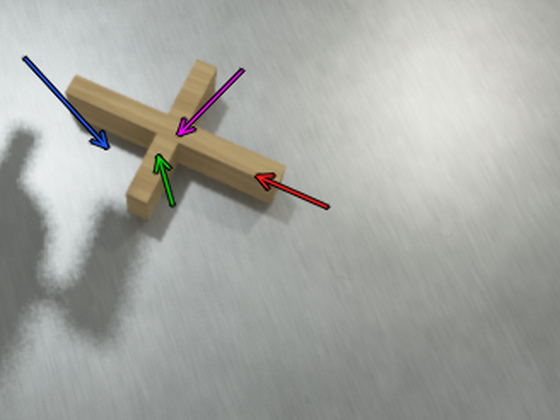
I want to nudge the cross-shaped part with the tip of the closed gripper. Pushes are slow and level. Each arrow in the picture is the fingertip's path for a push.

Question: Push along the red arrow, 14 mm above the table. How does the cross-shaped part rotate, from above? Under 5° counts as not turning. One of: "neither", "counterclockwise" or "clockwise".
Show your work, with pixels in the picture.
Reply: The push goes from (327, 207) to (257, 176).
In the picture, it goes mostly left.
The center of mass is at (172, 138).
The push's line passes through the center of mass.
Pushing left, through the center of mass, slides it with almost no turn.
Answer: neither
